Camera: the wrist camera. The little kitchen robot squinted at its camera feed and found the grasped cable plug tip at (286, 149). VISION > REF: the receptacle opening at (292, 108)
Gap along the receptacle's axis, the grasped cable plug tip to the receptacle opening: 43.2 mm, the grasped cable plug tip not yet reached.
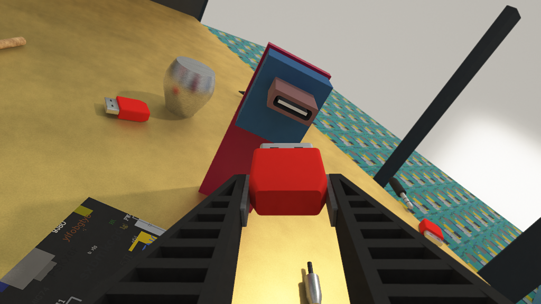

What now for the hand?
Roll the grasped cable plug 27.9° clockwise, as seen from its tail end. Shift the grasped cable plug 4.6 mm right and 1.4 mm toward the camera. Then slide it straight in.
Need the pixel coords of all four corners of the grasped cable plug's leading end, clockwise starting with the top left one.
(259, 143), (312, 142), (312, 155), (260, 155)
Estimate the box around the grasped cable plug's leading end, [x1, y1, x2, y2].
[259, 142, 312, 155]
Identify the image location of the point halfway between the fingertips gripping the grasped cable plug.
(287, 182)
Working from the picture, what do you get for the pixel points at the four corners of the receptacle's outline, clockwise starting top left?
(277, 94), (313, 112), (307, 121), (271, 104)
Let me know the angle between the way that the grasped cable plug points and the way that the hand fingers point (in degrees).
0.0
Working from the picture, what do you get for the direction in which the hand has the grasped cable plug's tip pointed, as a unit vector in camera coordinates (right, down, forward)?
[0.03, -0.44, 0.90]
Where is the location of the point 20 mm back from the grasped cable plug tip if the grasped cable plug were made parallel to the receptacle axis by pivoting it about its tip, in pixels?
(287, 175)
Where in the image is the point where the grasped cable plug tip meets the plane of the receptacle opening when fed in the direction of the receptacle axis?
(284, 111)
